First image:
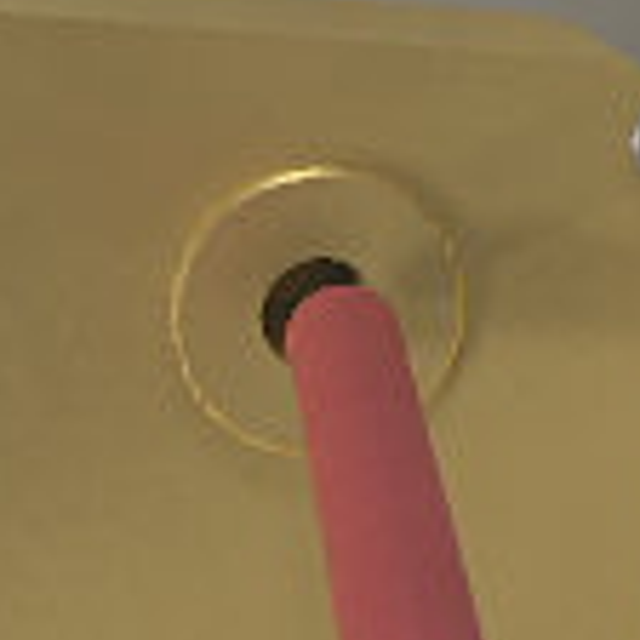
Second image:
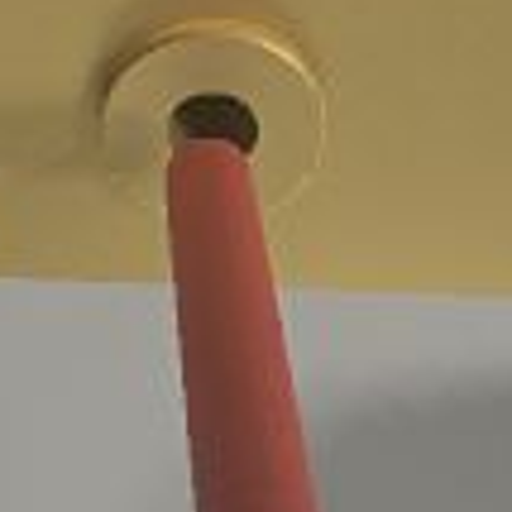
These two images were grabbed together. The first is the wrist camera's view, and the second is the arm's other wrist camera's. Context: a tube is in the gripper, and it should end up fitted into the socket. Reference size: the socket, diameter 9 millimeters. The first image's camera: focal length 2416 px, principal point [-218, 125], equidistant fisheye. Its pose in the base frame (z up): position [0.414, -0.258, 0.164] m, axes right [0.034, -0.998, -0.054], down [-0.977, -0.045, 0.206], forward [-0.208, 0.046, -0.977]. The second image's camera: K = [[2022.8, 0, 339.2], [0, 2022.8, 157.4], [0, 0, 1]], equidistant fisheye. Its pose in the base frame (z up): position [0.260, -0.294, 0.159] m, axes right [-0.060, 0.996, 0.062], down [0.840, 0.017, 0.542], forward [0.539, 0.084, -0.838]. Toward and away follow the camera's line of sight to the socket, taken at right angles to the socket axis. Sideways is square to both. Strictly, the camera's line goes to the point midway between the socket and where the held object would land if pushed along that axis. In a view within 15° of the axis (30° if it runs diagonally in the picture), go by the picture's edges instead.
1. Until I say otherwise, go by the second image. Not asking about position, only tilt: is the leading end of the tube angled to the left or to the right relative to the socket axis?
Left
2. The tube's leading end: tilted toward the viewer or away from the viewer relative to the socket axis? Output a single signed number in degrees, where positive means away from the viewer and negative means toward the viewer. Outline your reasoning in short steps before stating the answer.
If it were straight, the tube would be seen about 33° from end-on
It's seen about 23° from end-on
Its back end leans 33 - 23 = 10° toward the viewer, so its leading end points away from the viewer
Answer: +10
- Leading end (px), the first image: [343, 336]
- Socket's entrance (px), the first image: [320, 315]
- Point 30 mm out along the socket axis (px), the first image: [395, 450]
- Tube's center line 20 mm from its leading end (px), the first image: [375, 479]
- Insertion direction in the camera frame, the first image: [0.05, -0.21, 0.98]
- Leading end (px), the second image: [208, 179]
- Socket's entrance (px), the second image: [212, 132]
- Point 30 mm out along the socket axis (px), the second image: [215, 319]
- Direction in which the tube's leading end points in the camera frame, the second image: [-0.11, -0.38, 0.92]
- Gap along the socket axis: 7.4 mm
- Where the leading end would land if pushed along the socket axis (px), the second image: [207, 137]
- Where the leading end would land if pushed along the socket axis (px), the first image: [326, 308]
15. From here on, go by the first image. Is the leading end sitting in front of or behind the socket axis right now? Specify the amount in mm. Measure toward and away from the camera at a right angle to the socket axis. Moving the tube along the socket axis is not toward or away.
0.3 mm in front
